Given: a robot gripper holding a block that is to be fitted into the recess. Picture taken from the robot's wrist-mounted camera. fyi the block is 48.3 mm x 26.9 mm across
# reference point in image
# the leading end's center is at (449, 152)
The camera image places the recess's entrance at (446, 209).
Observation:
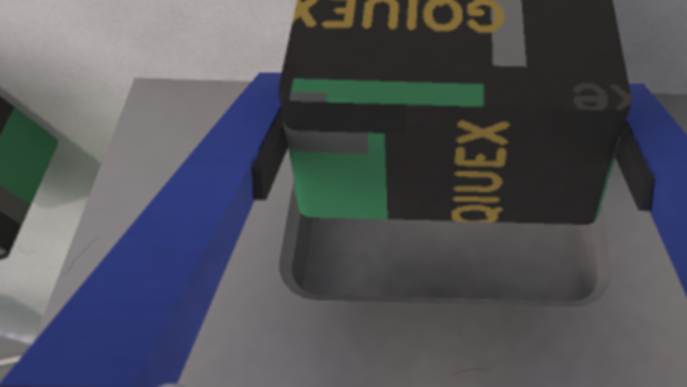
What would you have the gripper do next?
It's lined up and straight, so slide it straight in.

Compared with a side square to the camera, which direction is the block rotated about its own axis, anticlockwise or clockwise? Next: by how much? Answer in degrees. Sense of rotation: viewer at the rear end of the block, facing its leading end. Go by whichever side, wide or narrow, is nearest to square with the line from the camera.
Anticlockwise, 2°
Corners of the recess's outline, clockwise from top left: (311, 133), (583, 141), (603, 296), (286, 288)
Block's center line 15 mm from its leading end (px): (452, 95)
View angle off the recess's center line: 33°
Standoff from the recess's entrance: 17.3 mm
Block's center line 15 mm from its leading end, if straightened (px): (452, 95)
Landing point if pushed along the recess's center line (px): (446, 208)
